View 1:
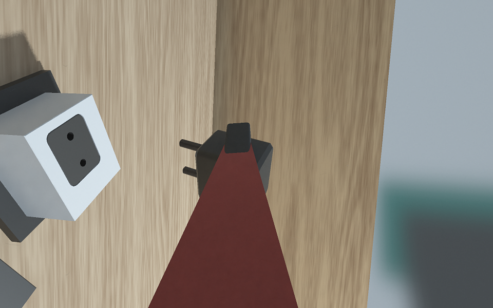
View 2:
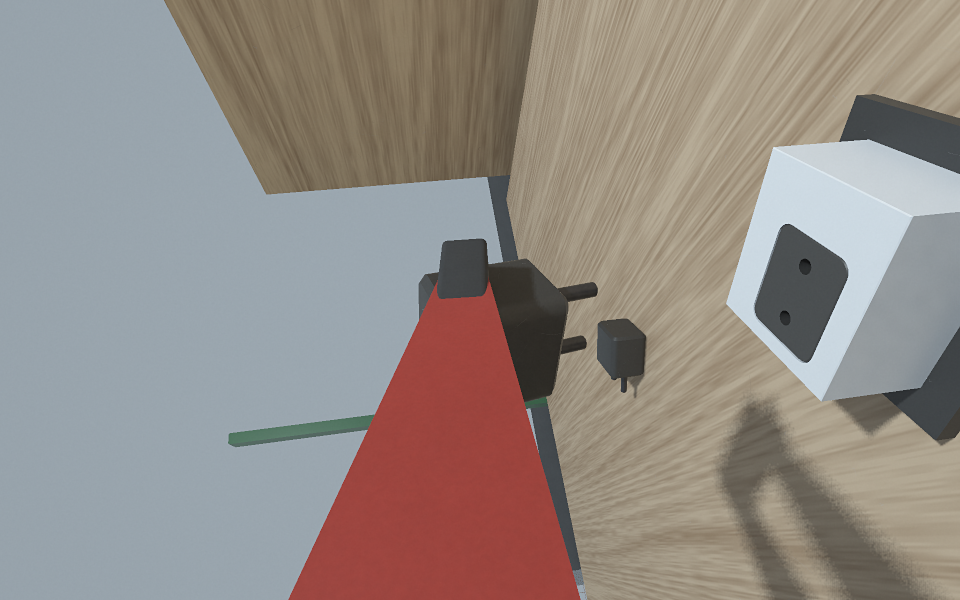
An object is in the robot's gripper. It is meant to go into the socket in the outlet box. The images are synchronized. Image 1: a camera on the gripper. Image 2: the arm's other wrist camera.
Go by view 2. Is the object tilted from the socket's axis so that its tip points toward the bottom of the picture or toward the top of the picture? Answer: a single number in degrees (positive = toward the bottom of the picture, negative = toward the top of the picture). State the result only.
-5
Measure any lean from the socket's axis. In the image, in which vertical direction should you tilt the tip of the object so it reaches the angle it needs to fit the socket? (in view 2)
Down
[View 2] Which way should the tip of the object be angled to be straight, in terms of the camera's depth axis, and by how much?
Toward the camera, 14°
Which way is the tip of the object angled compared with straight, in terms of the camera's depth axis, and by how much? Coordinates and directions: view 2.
Away from the camera, 14°
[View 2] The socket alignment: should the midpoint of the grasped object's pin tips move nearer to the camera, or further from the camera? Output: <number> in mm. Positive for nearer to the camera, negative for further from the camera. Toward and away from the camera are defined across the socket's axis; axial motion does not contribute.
0.0
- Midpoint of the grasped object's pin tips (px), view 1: (182, 156)
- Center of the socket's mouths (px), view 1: (77, 150)
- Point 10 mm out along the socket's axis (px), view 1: (92, 150)
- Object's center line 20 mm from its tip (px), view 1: (214, 166)
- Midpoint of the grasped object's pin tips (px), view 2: (589, 316)
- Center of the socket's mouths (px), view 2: (794, 293)
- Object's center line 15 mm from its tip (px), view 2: (544, 325)
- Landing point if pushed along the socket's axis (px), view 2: (794, 293)
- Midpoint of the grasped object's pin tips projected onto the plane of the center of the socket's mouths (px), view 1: (77, 150)
